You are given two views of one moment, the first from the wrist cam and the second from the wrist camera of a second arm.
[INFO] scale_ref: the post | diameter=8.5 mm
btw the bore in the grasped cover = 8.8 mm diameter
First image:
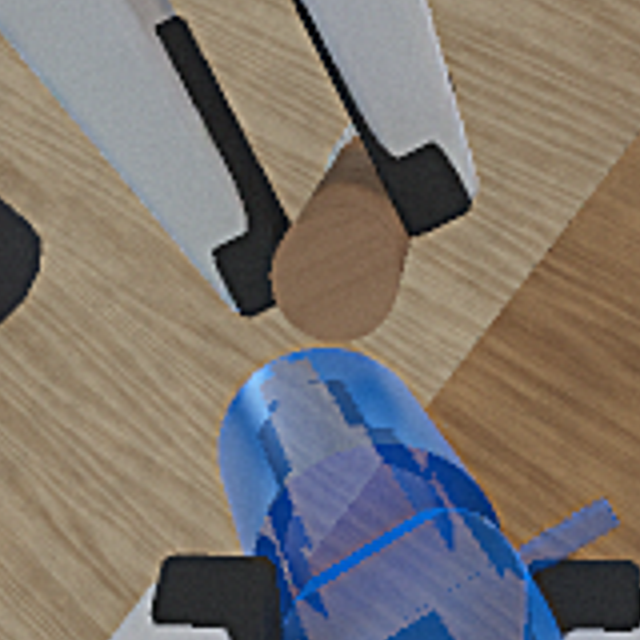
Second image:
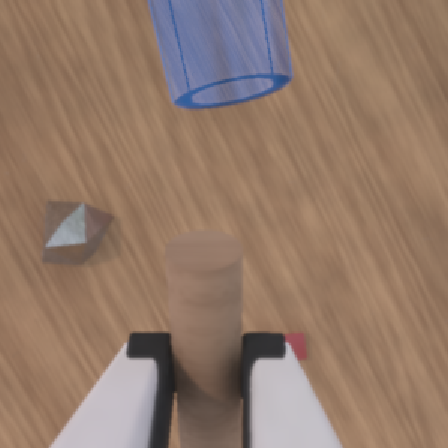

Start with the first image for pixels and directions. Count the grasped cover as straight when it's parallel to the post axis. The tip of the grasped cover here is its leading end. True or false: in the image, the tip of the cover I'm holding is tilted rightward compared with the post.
False
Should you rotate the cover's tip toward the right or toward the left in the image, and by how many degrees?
Toward the right, 13°
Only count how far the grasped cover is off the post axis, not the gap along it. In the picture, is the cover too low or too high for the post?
It's too low in the picture.
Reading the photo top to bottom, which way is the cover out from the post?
Toward the bottom
